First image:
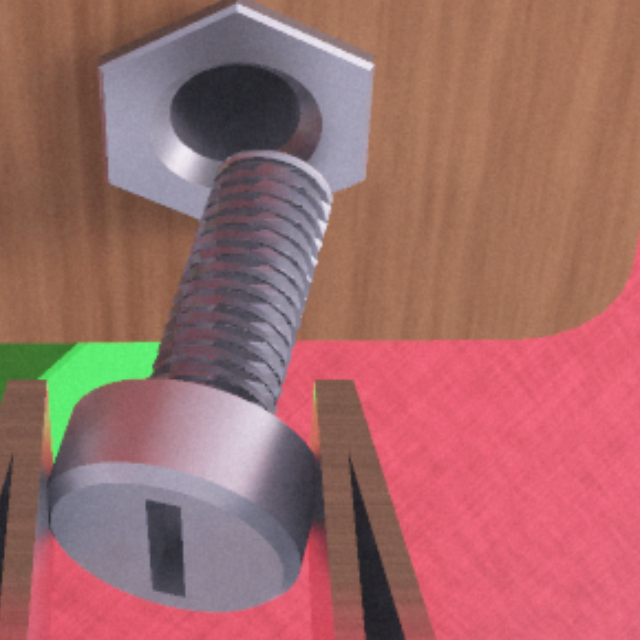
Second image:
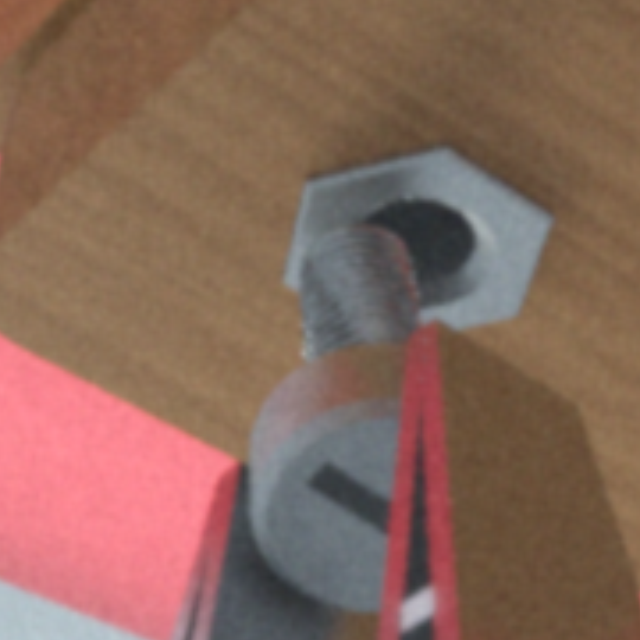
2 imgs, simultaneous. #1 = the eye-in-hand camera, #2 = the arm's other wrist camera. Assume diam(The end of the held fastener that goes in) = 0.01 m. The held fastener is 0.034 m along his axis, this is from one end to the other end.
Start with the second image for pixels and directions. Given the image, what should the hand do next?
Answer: Tilt the held fastener's tail end 5° left and 16° away from the camera, pivoting on its leading end. Move the held fastener 5.3 mm right. Then push it straight in.
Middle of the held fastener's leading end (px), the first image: (274, 187)
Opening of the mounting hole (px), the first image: (235, 128)
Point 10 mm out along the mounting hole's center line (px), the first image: (238, 216)
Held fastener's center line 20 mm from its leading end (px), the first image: (214, 389)
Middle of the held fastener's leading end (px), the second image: (355, 270)
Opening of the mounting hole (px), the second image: (416, 254)
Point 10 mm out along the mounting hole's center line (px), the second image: (417, 341)
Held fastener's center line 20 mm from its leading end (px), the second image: (372, 404)
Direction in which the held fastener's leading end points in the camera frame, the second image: [-0.08, -0.49, 0.87]
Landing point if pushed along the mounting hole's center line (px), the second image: (355, 250)
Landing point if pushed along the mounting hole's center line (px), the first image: (273, 166)
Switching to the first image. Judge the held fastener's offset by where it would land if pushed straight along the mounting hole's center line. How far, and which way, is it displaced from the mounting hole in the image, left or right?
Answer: 2.9 mm right
